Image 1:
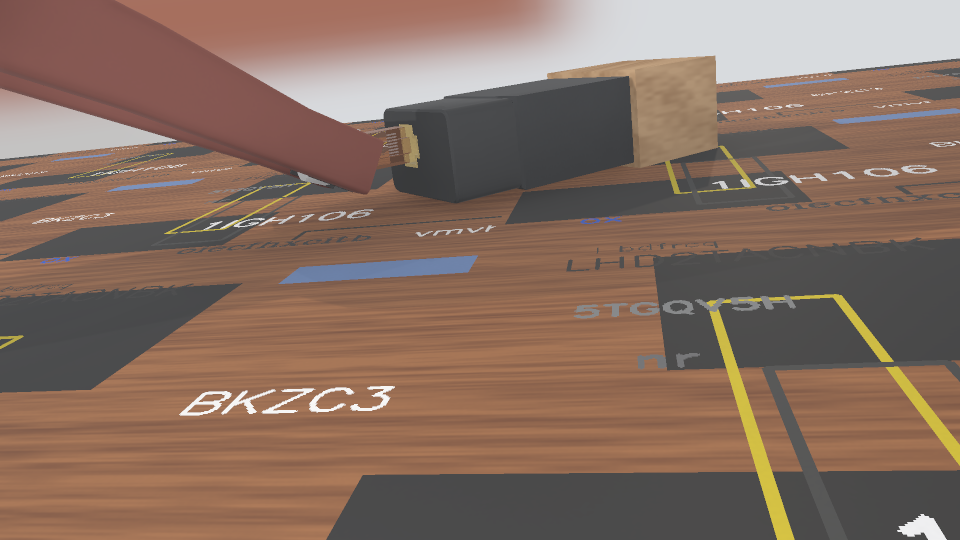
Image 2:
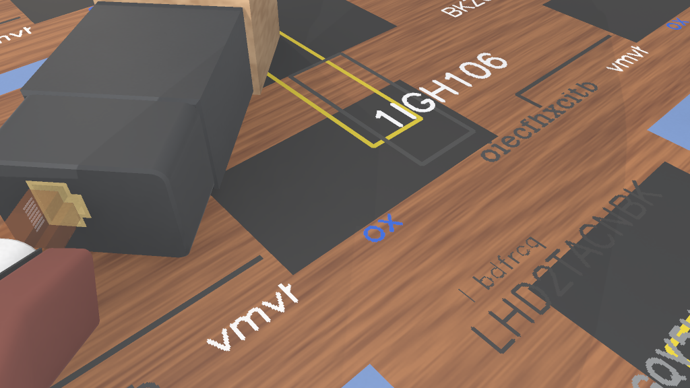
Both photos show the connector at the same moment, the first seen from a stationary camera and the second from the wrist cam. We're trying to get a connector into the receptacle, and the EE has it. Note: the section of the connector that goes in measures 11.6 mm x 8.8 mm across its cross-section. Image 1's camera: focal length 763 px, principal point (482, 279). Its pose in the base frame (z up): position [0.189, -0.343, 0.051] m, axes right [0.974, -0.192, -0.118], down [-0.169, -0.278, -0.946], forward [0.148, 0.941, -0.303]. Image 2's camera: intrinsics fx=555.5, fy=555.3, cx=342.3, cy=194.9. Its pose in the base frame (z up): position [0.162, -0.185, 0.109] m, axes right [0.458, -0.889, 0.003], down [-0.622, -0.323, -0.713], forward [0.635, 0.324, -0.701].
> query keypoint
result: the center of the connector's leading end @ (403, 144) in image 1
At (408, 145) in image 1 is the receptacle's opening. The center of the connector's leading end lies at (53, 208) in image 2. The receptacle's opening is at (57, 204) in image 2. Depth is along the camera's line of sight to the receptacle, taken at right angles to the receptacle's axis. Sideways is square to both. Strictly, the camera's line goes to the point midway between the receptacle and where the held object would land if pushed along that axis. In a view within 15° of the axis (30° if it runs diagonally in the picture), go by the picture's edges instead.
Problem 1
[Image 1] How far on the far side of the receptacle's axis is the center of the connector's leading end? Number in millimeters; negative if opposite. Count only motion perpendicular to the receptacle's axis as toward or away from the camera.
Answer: -1
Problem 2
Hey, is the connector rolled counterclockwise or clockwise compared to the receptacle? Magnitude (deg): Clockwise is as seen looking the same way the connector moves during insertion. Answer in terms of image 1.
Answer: 0 degrees
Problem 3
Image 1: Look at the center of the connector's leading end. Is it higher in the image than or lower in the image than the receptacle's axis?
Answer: higher
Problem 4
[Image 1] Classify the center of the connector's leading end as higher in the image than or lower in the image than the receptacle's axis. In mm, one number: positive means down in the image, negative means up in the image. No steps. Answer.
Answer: -1
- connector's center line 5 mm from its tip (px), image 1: (389, 146)
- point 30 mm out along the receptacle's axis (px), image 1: (323, 162)
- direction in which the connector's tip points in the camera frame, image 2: [0.10, -0.70, 0.71]
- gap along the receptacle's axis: 2 mm
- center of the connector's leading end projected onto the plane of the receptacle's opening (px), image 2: (57, 201)
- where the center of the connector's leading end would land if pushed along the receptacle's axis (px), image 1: (408, 143)
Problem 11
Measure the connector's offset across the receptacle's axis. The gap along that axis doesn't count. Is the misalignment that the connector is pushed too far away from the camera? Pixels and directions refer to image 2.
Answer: No
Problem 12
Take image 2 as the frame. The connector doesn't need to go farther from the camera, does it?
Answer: Yes, it does.
